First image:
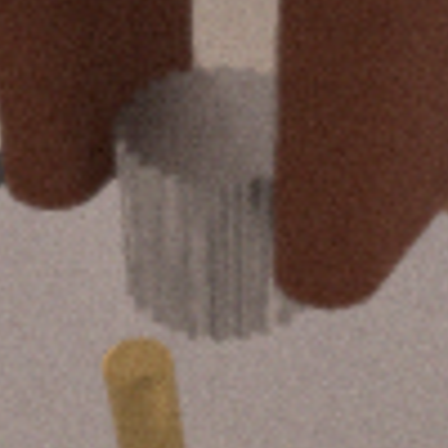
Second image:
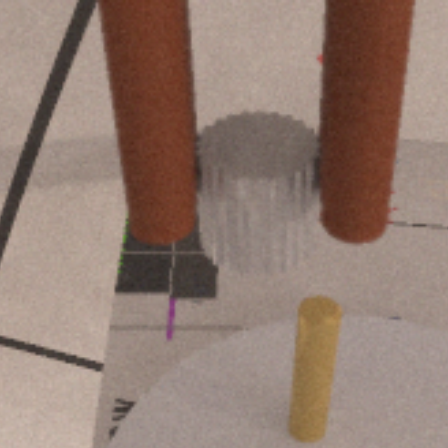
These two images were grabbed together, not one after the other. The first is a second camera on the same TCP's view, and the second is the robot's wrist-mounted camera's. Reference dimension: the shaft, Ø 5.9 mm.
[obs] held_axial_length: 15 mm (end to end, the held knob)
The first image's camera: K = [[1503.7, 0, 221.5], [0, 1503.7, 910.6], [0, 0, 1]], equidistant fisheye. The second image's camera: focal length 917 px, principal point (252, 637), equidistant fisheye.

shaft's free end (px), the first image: (136, 357)
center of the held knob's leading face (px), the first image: (222, 276)
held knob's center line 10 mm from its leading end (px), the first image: (221, 172)
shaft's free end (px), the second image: (320, 307)
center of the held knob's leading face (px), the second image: (258, 238)
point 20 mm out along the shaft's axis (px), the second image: (334, 185)
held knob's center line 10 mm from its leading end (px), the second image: (258, 174)
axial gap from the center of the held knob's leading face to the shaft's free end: 12.2 mm
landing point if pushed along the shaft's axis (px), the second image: (255, 309)
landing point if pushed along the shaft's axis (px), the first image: (233, 384)
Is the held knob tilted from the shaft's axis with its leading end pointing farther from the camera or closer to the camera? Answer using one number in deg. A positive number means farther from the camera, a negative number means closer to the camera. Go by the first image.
-2
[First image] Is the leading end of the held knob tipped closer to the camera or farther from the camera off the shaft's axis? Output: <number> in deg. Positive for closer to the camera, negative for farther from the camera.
2
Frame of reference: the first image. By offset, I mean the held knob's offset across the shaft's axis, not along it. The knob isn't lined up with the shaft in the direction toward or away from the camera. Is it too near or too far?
Too near
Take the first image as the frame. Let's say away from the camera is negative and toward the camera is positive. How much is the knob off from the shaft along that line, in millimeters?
+4.4 mm
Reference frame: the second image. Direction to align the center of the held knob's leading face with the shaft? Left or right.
right
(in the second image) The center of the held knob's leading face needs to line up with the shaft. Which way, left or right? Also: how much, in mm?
right, 8.5 mm
